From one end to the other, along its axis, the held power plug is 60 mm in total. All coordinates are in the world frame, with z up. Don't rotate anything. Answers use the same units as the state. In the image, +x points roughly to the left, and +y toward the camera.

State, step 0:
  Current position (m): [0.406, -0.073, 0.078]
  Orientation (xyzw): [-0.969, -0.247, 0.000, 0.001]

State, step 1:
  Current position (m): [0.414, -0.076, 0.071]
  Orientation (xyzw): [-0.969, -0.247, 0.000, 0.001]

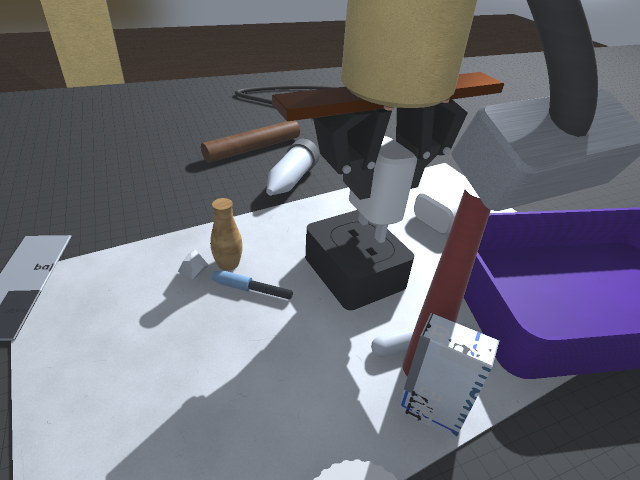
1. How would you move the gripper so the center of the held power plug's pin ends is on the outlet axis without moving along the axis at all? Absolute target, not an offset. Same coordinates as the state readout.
[0.419, -0.075, 0.071]
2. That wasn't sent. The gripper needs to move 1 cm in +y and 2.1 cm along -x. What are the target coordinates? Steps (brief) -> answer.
Now at [0.414, -0.076, 0.071]
Move by [-0.021, 0.010, 0.000]
x: 0.414 - 0.021 = 0.393
y: -0.076 + 0.010 = -0.066
z: 0.071 + 0.000 = 0.071
=> [0.393, -0.066, 0.071]
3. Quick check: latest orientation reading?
[-0.969, -0.247, 0.000, 0.001]
